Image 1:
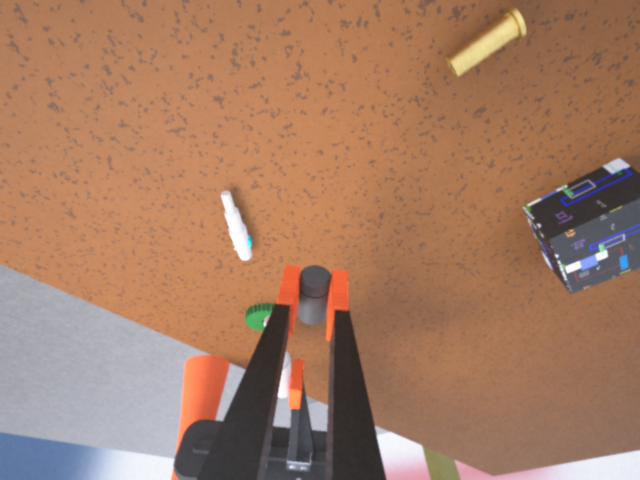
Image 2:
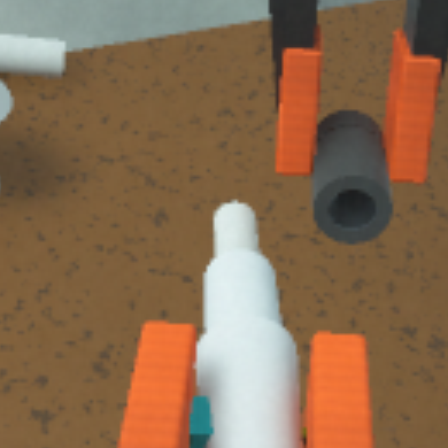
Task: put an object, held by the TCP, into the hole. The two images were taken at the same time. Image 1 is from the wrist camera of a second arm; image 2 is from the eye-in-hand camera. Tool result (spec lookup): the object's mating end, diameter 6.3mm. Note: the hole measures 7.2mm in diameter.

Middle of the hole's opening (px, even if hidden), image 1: (311, 312)
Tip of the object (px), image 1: (270, 320)
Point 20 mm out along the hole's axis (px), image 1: (309, 338)
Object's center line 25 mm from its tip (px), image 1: (276, 351)
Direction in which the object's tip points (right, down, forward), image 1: [-0.02, -0.78, -0.63]
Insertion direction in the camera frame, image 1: [0.08, -0.77, -0.64]
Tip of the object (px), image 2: (234, 219)
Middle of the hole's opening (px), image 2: (352, 210)
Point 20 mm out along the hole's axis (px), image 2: (357, 283)
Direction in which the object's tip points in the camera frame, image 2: [-0.07, -0.53, 0.85]
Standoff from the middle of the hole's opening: 6.8 mm
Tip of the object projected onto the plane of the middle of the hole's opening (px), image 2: (237, 196)
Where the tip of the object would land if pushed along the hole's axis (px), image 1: (270, 310)

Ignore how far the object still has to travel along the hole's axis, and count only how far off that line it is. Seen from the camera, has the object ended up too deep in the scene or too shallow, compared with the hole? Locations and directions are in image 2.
Too shallow

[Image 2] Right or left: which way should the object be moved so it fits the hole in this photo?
right
